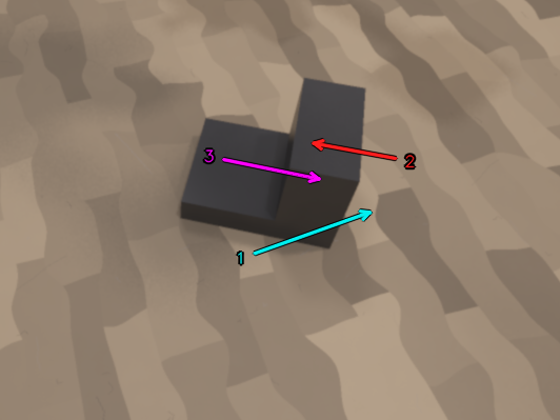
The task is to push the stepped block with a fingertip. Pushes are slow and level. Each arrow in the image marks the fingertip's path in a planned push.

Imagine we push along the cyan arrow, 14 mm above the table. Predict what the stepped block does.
It slides, and turns counterclockwise by about 30° (seen from above).
